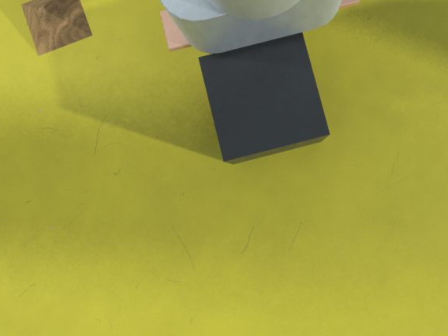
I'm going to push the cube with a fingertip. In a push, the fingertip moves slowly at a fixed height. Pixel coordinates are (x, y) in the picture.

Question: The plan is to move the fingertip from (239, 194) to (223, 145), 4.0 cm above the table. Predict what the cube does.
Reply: It slides, and turns clockwise by about 10° (seen from above).
